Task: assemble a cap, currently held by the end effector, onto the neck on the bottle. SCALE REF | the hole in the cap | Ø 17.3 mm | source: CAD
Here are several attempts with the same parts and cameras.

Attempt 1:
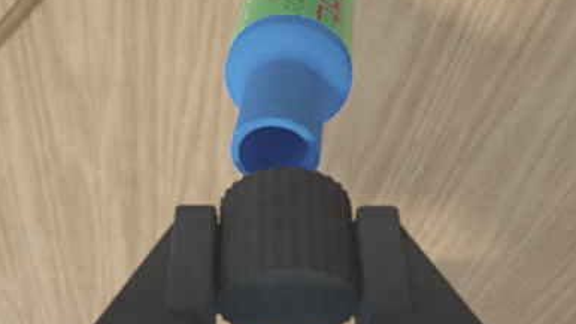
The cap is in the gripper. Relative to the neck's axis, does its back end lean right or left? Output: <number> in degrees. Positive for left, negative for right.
-7

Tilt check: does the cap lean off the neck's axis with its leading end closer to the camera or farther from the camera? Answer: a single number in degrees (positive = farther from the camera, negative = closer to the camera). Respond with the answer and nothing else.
-9

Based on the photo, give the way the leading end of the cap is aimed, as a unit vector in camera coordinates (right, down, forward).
[0.01, -0.78, 0.62]

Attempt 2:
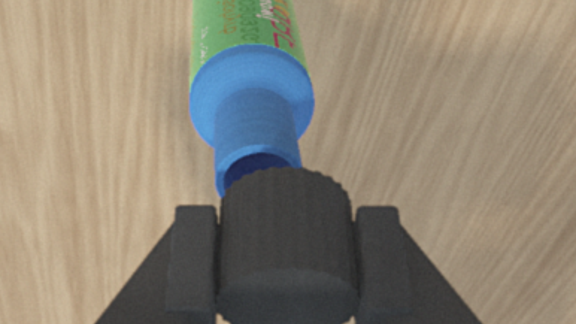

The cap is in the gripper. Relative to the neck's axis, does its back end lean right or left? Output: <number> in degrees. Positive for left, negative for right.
+5

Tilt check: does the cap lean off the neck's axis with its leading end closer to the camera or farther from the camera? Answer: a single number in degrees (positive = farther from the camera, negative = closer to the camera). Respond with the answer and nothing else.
-11

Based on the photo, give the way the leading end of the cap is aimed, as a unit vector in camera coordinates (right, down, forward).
[0.01, -0.78, 0.62]

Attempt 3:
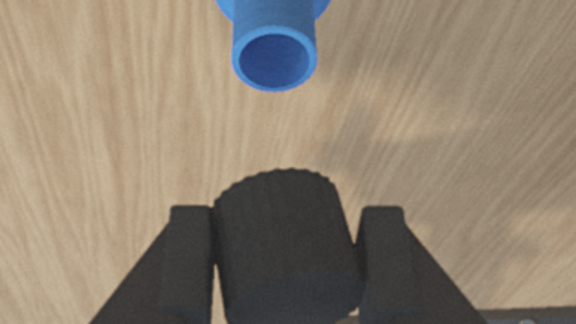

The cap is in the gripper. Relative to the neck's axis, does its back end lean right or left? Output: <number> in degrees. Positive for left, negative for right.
-10

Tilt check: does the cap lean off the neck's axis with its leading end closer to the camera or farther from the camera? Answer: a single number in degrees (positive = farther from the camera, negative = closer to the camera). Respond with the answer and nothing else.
-3

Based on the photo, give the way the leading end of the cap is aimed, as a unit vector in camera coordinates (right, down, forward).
[-0.17, -0.80, 0.58]

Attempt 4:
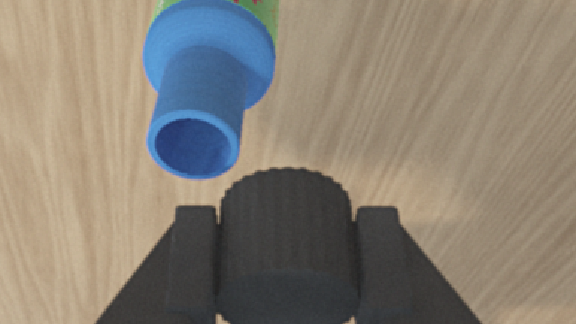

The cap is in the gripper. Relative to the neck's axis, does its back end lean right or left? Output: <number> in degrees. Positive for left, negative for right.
-3

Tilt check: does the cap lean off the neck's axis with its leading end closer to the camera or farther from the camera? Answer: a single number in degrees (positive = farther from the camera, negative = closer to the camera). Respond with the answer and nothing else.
-6

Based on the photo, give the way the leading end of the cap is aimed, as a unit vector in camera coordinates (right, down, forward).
[0.01, -0.78, 0.62]

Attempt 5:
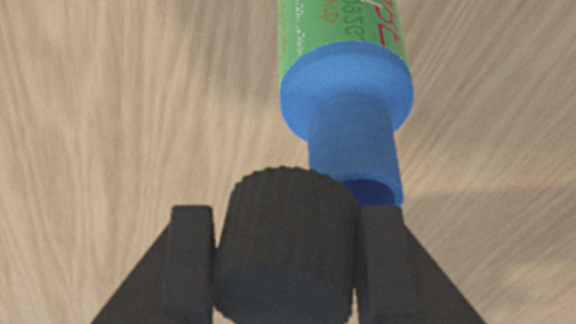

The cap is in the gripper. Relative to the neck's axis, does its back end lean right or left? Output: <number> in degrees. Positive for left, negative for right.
+9

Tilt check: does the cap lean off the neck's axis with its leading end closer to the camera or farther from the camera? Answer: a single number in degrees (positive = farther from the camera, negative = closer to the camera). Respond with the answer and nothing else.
+2

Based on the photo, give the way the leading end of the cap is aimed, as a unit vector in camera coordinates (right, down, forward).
[0.16, -0.77, 0.62]

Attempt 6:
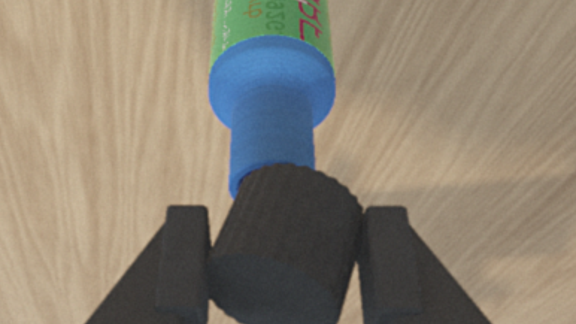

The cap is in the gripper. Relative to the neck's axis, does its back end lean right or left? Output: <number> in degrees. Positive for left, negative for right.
+18

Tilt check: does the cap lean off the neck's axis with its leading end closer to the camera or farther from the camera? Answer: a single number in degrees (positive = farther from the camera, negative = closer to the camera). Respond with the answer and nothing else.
+4

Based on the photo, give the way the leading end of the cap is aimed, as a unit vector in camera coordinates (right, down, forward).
[0.31, -0.71, 0.63]
